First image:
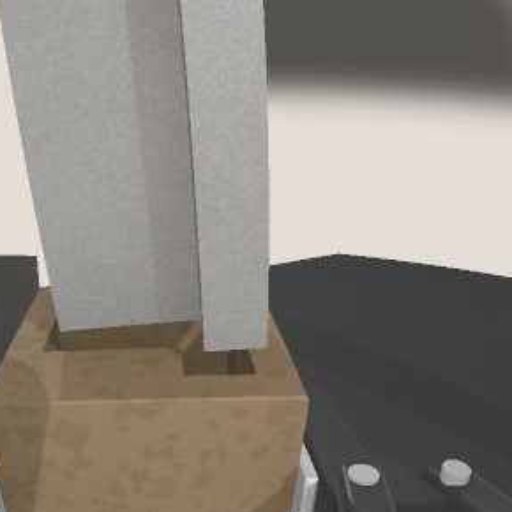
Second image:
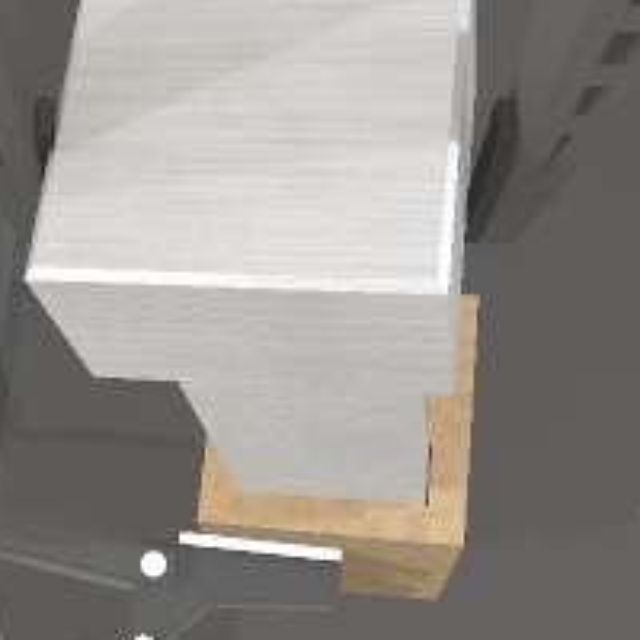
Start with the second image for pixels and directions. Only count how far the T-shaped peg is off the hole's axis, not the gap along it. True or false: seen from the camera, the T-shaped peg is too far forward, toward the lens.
True

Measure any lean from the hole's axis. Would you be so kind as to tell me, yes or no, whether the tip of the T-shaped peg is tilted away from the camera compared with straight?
No

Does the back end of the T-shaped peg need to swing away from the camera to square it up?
No

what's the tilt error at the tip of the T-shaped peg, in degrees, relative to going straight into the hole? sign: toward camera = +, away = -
+4.1°

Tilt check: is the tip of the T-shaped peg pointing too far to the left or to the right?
right

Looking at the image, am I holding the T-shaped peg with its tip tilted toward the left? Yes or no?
No
